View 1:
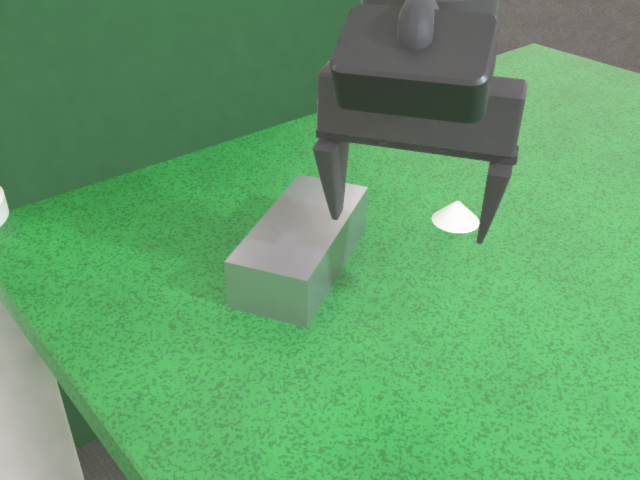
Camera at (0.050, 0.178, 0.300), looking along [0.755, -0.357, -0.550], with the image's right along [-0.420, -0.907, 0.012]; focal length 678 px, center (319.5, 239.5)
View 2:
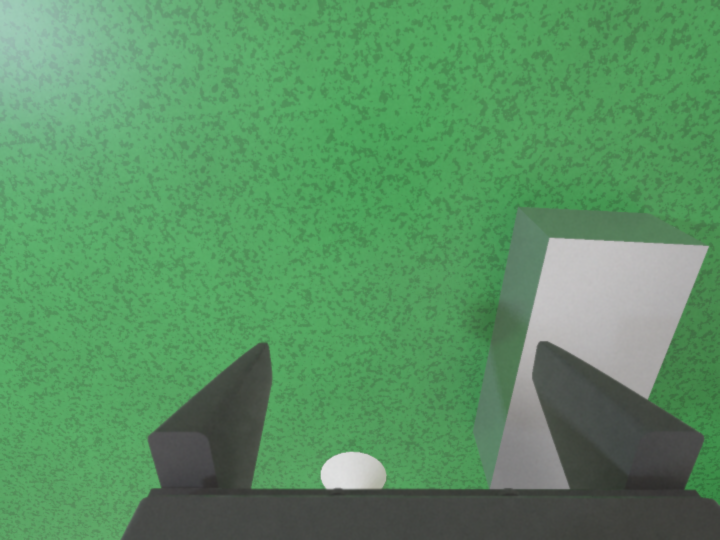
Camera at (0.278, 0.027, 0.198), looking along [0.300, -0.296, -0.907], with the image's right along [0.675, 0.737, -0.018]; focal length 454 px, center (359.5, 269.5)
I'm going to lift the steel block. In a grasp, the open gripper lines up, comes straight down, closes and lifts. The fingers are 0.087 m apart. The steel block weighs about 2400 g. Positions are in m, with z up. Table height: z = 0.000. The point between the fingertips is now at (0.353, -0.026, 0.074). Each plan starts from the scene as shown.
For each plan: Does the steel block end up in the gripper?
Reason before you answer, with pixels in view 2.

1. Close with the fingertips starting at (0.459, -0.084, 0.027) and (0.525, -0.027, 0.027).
Open fingertips: (441, 489) and (600, 505)
Their height above the table: 0.027 m
Way in: clear.
Between the pads: nothing. They close 0.010 m to the side of it.
Answer: No.

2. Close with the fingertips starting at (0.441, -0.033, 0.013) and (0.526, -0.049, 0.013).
Open fingertips: (493, 402) and (556, 502)
Their height above the table: 0.013 m
Way in: a finger hits the steel block at (500, 443).
Answer: No.
